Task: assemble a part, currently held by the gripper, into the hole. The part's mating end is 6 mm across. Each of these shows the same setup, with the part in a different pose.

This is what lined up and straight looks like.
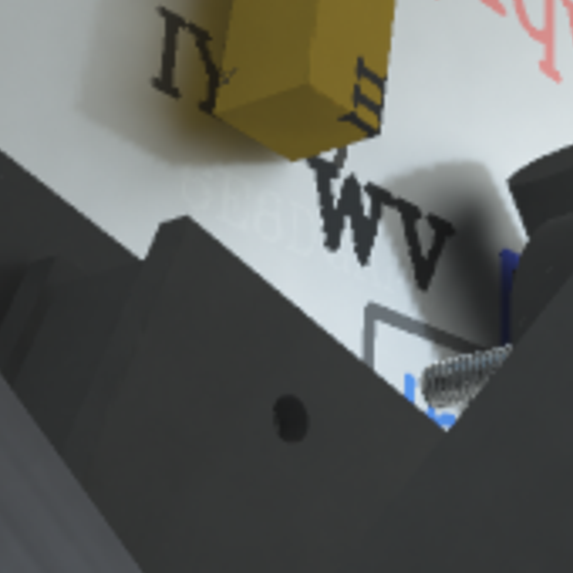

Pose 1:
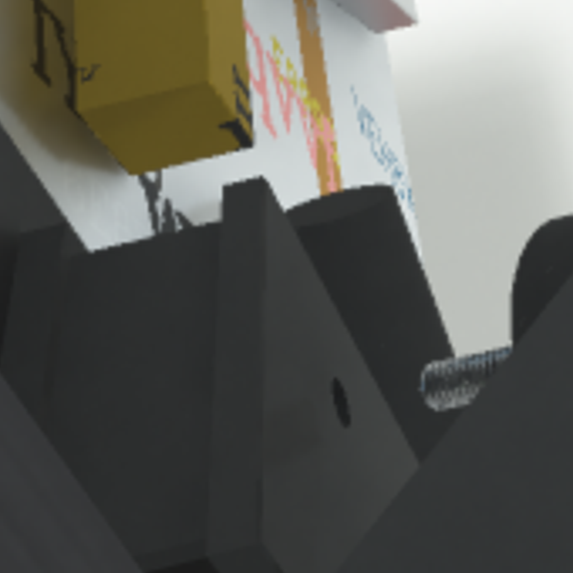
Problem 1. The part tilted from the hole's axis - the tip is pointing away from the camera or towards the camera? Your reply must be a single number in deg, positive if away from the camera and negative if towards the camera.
27
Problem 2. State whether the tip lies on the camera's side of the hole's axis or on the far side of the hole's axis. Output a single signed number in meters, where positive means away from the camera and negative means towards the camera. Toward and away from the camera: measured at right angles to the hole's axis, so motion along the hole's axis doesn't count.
0.003

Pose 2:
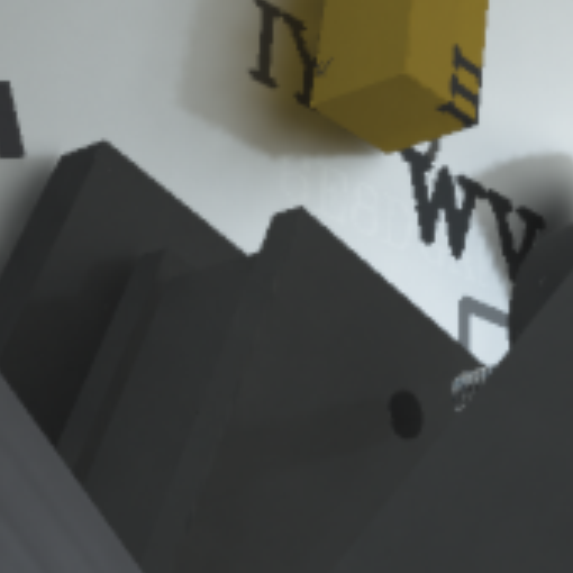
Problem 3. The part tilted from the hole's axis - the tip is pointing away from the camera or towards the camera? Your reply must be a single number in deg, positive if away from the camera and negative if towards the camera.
7
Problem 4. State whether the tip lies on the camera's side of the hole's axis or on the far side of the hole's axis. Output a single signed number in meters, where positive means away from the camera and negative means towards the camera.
0.004

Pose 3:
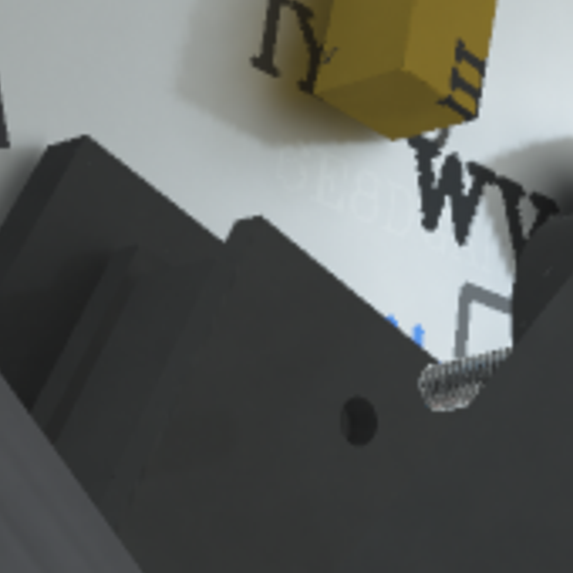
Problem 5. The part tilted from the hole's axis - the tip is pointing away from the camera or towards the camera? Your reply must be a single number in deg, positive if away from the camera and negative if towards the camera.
-6
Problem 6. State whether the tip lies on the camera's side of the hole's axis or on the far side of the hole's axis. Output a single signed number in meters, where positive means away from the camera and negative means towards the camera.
-0.001

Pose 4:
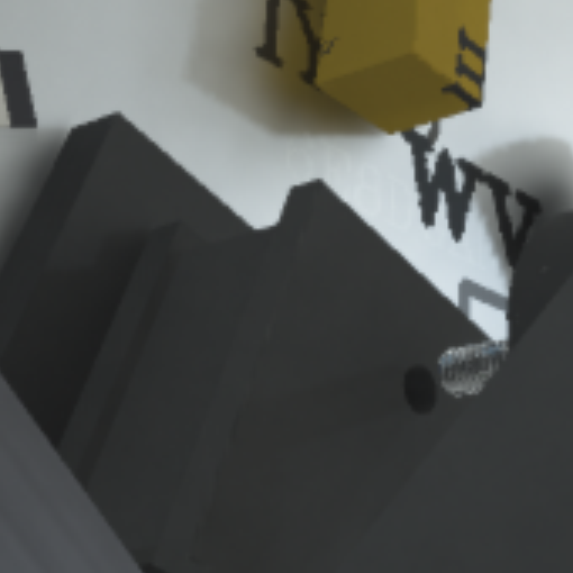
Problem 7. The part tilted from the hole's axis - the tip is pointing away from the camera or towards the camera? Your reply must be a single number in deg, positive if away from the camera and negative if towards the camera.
6
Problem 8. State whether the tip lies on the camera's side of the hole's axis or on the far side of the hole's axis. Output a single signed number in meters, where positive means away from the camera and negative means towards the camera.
0.002

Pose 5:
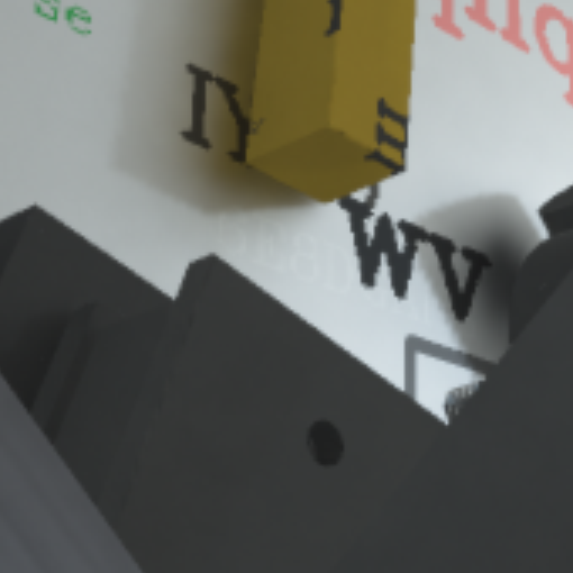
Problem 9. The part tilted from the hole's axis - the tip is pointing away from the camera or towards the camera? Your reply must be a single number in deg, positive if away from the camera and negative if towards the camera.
2
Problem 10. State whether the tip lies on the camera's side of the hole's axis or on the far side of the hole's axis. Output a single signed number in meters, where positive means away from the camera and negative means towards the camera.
-0.003
